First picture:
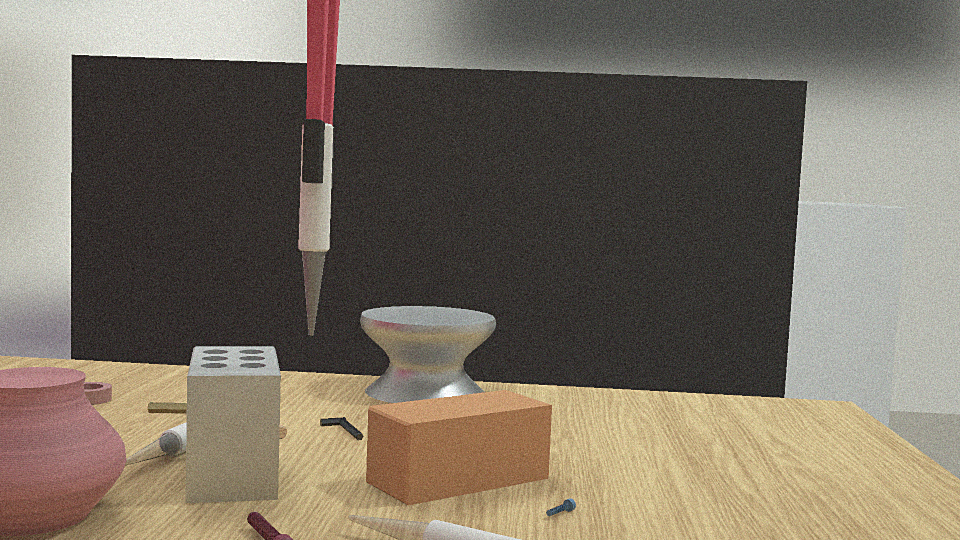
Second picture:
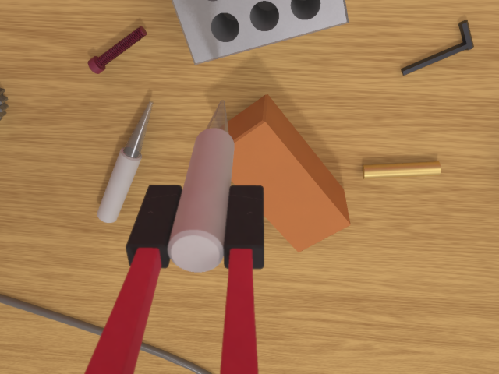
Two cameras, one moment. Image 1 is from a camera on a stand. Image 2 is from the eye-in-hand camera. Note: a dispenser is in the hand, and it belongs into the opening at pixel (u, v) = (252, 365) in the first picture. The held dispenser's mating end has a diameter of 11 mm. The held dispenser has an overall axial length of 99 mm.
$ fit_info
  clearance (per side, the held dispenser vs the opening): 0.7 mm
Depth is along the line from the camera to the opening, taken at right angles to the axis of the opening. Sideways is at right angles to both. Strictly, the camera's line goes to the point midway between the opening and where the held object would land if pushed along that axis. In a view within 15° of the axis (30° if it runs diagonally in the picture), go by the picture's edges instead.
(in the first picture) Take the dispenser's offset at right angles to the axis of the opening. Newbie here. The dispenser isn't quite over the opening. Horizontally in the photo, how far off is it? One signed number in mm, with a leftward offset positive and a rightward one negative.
-26.7 mm
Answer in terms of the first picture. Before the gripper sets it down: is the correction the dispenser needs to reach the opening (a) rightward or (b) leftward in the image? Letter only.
b
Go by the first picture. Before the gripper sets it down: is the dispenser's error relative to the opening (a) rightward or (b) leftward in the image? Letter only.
a
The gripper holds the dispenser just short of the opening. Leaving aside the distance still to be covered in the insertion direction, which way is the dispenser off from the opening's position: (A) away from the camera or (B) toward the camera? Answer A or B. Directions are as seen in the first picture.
B
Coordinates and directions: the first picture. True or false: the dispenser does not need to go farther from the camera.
False
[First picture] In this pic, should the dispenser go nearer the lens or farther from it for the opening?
Farther
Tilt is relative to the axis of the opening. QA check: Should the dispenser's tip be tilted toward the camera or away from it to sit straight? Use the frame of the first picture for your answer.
The tip should be tilted 3° away from the camera.
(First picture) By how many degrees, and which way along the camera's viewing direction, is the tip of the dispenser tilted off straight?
3° toward the camera
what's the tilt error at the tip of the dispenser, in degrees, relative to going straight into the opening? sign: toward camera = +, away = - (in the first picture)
+3°
